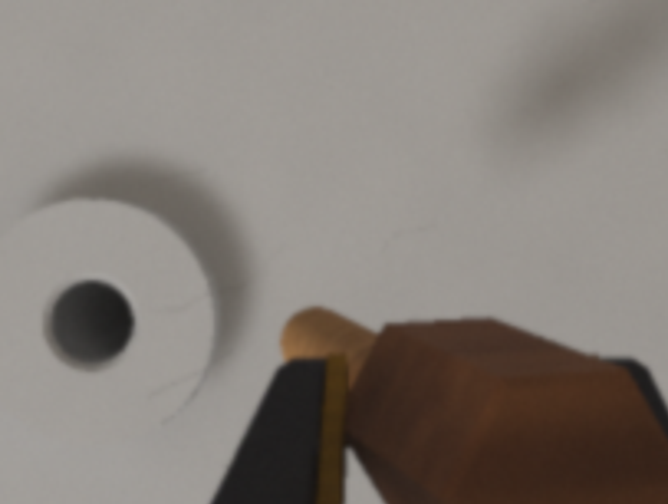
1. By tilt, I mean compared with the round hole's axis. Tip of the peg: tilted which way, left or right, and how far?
18° to the left

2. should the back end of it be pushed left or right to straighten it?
left

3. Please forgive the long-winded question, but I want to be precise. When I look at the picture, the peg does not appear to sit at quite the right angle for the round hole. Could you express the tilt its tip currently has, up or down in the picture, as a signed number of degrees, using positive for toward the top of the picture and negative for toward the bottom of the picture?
+3°

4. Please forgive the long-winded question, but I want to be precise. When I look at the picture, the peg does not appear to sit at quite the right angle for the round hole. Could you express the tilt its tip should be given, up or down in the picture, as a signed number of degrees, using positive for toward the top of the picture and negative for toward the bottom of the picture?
-3°

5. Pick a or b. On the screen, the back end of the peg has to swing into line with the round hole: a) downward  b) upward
b

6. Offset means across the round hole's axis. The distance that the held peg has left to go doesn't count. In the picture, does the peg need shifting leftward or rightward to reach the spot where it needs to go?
It needs shifting leftward.
